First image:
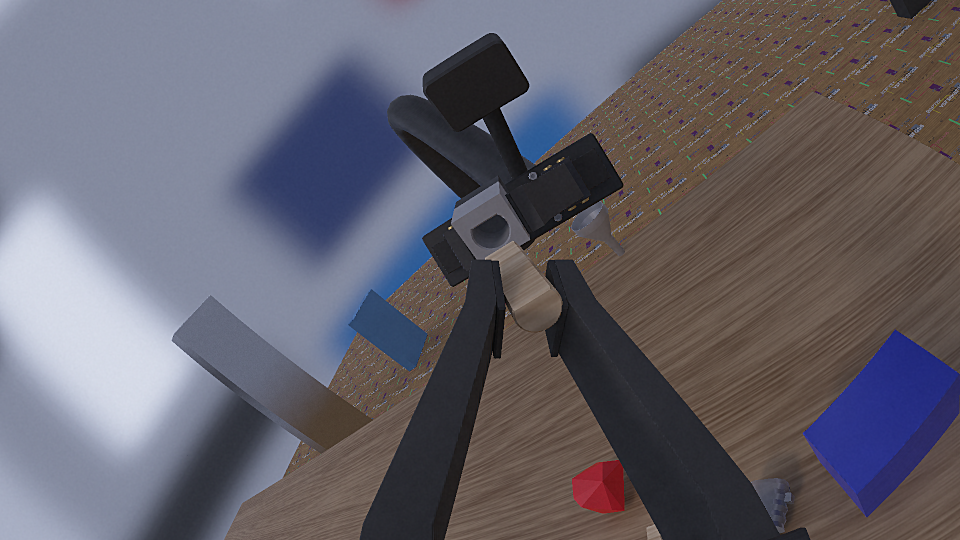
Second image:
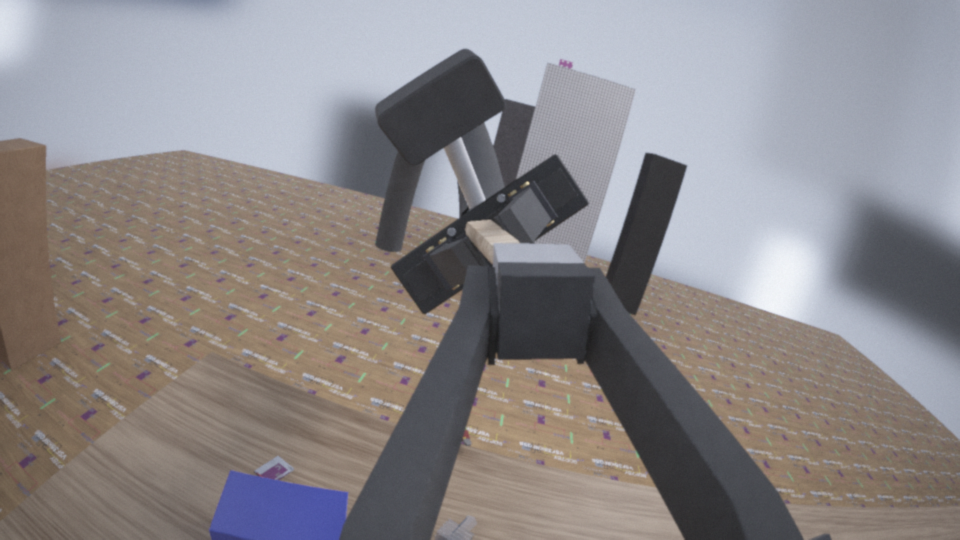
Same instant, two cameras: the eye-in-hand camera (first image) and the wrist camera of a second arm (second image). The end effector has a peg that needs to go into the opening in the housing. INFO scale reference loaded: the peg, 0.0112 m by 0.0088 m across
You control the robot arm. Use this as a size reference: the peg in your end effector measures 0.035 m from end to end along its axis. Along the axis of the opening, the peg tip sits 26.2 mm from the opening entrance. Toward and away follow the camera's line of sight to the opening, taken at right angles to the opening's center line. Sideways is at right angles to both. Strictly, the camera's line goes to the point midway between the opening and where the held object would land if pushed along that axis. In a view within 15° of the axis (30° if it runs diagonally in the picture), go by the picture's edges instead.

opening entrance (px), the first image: (490,231)
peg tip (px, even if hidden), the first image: (503,257)
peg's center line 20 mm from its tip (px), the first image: (521,283)
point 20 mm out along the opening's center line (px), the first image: (491,255)
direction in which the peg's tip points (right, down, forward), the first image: [-0.16, -0.34, 0.93]
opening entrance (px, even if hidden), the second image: (529,279)
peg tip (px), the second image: (505,252)
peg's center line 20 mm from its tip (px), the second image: (489,237)
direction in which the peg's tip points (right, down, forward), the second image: [0.23, 0.30, -0.92]
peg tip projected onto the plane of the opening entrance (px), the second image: (513,280)
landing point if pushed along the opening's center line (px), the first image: (501,225)
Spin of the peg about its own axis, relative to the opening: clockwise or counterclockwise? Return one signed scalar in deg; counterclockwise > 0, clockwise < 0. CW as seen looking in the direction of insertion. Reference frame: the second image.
-4
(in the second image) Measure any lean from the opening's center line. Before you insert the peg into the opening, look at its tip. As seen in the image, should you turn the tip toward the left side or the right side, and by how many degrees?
The left side, 11 degrees
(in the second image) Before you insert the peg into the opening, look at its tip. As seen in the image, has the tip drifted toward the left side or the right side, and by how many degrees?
The right side, 11 degrees
